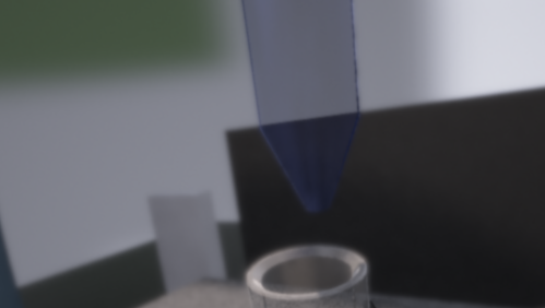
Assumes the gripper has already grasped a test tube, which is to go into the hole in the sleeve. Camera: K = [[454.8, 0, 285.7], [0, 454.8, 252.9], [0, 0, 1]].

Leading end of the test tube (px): [318, 208]
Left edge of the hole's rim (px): [259, 273]
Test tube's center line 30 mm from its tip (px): [299, 28]
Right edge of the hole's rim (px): [352, 263]
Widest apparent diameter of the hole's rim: 94 px
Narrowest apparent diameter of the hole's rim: 39 px
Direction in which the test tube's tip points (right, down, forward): [0.12, 0.92, 0.38]
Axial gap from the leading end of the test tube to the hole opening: 11.9 mm
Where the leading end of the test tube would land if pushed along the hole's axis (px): [323, 266]
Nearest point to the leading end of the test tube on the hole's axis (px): [298, 210]
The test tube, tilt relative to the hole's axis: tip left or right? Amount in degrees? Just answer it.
0°
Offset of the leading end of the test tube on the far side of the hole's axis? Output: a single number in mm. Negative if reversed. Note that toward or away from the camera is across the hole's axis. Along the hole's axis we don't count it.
-0.1
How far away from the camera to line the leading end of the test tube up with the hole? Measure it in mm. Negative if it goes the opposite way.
+0.1
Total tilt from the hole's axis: 0°
